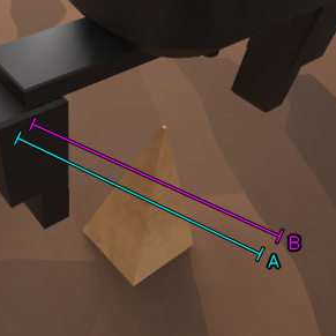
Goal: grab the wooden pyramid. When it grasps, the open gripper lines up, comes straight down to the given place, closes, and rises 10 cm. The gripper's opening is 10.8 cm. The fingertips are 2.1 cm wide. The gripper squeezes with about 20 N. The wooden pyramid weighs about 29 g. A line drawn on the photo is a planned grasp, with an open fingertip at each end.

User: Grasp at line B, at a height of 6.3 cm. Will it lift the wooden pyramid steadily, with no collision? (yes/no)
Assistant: no
